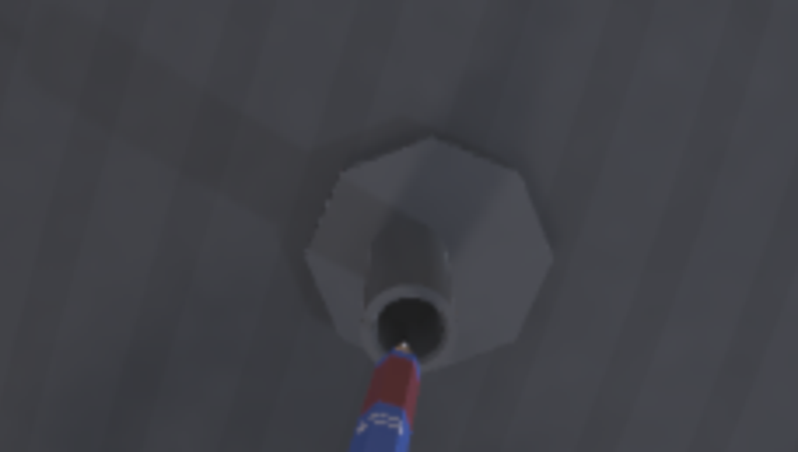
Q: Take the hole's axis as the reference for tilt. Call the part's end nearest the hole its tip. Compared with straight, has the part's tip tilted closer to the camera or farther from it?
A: Farther from the camera.
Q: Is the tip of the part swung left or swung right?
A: It's swung right.
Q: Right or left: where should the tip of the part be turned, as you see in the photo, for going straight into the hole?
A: left
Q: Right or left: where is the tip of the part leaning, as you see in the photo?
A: right
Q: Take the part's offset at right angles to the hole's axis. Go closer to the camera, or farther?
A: Closer.
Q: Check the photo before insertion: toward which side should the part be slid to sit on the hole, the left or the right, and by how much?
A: The right, 1.1 mm
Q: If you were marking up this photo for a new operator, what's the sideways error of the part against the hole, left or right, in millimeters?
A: Left, 1.1 mm
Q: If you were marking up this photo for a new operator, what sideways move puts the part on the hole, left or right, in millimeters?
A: Right, 1.1 mm
